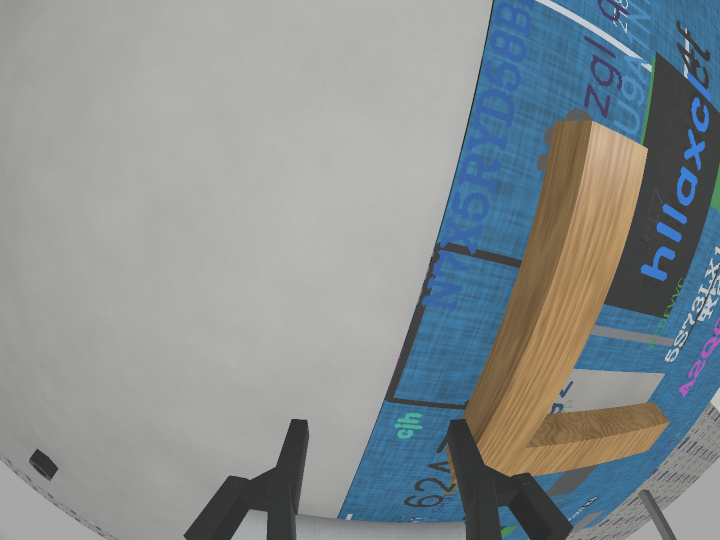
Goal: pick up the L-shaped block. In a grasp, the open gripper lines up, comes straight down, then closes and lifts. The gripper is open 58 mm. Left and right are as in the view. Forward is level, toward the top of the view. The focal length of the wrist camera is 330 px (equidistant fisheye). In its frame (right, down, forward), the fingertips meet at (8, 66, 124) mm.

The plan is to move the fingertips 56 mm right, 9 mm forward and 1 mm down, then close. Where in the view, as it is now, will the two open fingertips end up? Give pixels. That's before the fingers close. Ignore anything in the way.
(446, 411) and (565, 398)

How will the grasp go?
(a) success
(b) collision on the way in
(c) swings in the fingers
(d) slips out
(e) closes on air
a
